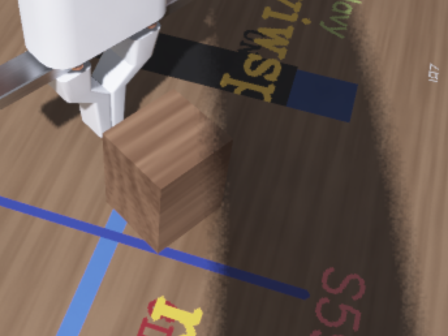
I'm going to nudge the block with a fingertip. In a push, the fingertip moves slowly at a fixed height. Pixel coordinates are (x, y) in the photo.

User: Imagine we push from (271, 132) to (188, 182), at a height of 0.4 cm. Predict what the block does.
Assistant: It slides along with almost no turn.

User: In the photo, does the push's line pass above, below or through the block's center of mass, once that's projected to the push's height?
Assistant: Through it

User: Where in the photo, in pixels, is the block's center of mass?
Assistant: (165, 172)
